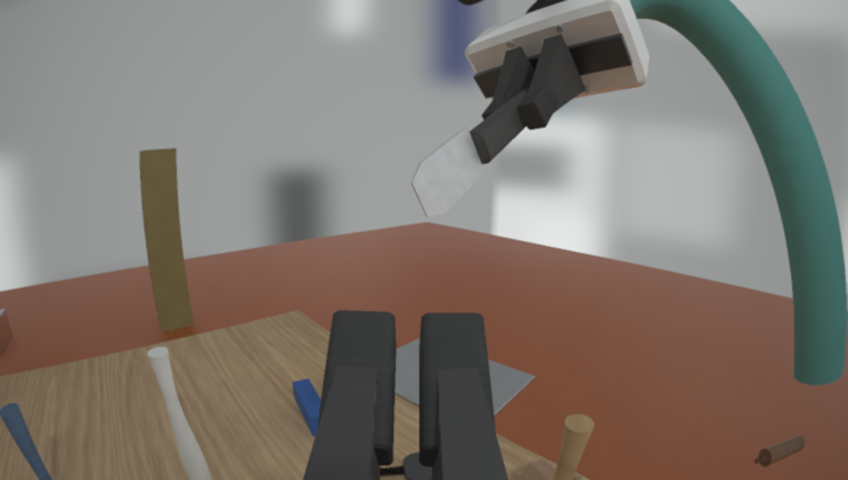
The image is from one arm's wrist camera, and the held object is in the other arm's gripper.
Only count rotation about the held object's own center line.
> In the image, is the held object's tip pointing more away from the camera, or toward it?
toward

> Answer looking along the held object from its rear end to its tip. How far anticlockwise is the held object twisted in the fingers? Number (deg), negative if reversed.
3

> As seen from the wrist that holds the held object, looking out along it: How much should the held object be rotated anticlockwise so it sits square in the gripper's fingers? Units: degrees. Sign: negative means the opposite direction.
-3
